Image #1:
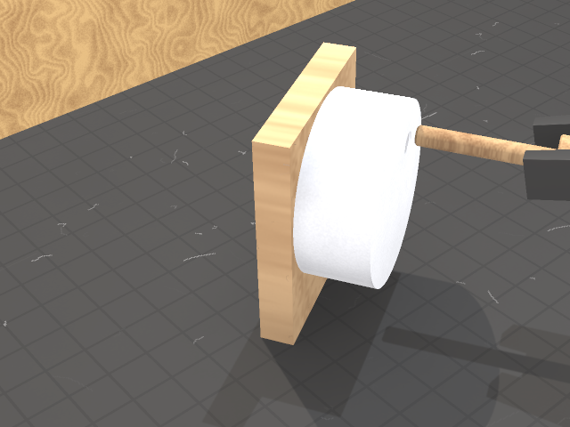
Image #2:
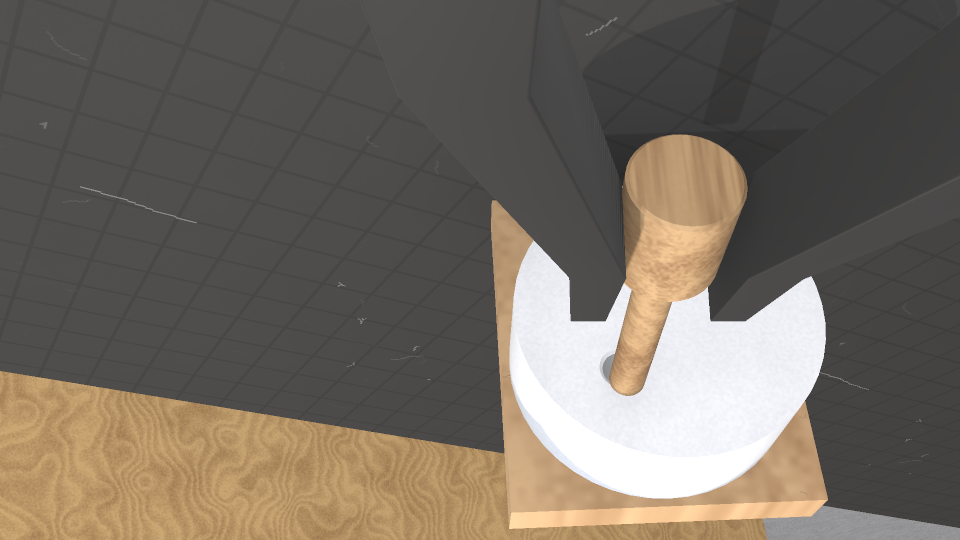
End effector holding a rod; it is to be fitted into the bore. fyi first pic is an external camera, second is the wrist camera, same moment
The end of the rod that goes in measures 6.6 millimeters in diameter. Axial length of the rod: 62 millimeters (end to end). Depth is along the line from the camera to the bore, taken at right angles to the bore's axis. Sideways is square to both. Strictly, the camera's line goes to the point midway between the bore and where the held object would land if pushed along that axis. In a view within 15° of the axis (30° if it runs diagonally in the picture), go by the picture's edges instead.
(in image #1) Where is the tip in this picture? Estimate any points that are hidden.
[416, 134]

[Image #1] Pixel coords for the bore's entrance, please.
[408, 143]

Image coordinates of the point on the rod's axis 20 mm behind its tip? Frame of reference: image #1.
[480, 146]

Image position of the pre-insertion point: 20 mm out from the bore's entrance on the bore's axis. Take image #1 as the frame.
[471, 154]

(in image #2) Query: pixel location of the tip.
[626, 381]

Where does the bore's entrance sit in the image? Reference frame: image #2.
[620, 368]

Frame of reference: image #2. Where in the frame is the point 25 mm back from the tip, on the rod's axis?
[646, 315]

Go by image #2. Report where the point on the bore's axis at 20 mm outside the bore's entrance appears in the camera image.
[636, 318]

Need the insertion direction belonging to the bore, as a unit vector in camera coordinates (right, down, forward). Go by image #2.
[-0.01, 0.51, 0.86]

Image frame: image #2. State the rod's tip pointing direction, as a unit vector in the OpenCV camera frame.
[0.00, 0.53, 0.85]

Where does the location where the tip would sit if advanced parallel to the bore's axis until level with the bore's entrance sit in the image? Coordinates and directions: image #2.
[624, 386]

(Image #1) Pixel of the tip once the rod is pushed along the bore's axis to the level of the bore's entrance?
[408, 133]

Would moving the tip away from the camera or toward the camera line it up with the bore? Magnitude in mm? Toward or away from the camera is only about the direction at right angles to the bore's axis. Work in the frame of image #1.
away, 2.3 mm

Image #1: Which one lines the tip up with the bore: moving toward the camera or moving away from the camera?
away

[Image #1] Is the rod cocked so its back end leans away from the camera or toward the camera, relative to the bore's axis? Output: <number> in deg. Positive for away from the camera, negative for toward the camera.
1
